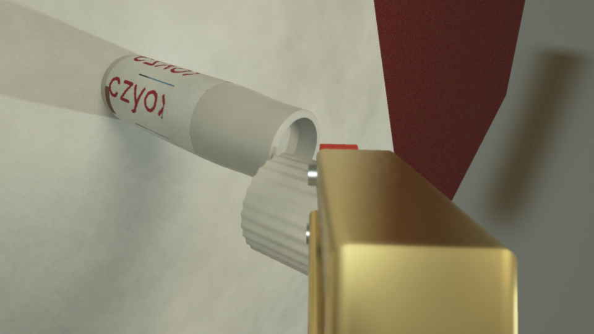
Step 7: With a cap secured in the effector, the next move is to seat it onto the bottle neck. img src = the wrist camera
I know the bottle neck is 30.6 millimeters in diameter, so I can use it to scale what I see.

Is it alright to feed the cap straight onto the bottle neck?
No. Swing the cap's back end 5° down in the image and 3° away from the camera, pivoting on its leading end. Shift the cap 19.8 mm up in the image and 2.9 mm away from the camera. Then push it straight on.
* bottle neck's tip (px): (297, 151)
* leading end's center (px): (276, 202)
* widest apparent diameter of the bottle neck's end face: 81 px
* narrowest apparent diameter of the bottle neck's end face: 43 px
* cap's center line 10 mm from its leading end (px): (299, 211)
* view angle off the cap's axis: 55°
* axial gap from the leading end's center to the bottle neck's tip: 2.7 mm
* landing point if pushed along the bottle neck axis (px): (271, 199)
